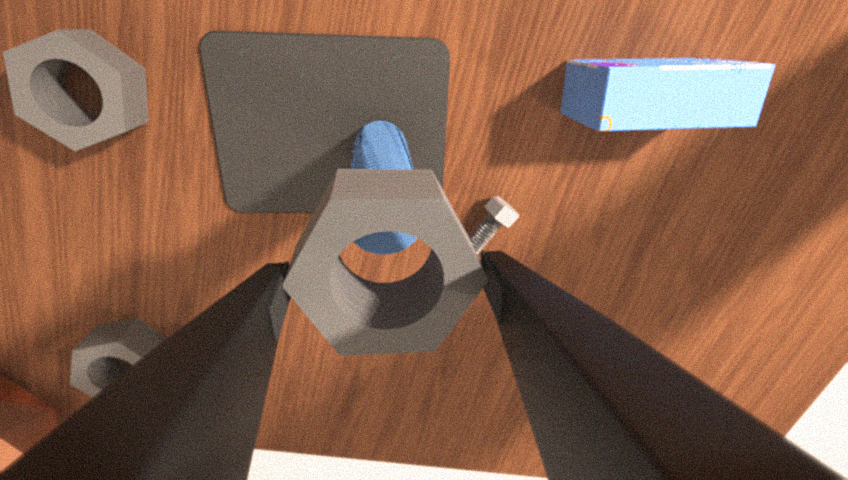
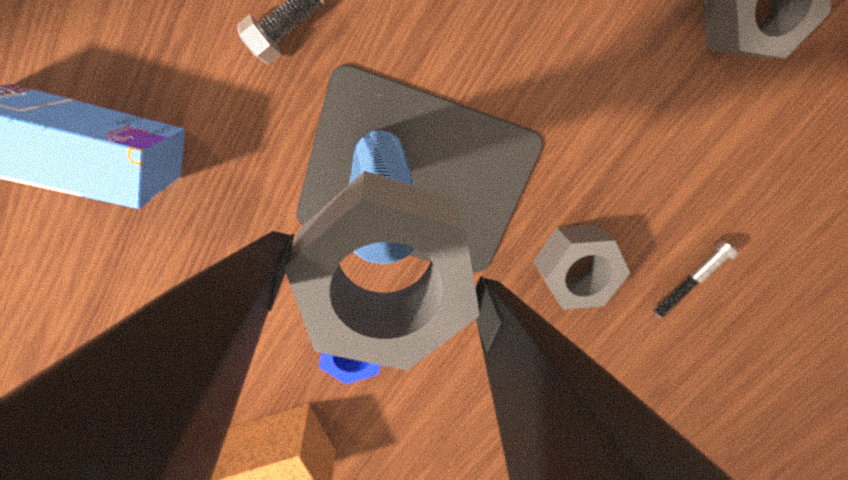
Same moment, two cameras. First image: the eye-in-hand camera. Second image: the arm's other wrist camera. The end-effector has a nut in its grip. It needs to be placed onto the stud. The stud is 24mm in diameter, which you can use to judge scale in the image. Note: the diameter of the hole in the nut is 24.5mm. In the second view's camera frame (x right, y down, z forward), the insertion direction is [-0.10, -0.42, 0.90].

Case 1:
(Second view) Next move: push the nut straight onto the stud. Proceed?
Yes. It's lined up and straight, so push it straight on.
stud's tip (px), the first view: [384, 220]
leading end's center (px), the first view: [385, 241]
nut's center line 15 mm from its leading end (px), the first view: [387, 270]
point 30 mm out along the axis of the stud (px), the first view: [386, 272]
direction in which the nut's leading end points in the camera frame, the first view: [-0.11, -0.43, 0.89]
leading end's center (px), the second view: [385, 251]
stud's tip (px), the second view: [383, 229]
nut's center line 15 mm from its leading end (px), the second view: [386, 280]
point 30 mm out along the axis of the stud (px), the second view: [386, 281]
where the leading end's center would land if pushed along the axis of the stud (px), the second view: [383, 229]
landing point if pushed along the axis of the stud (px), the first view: [384, 219]
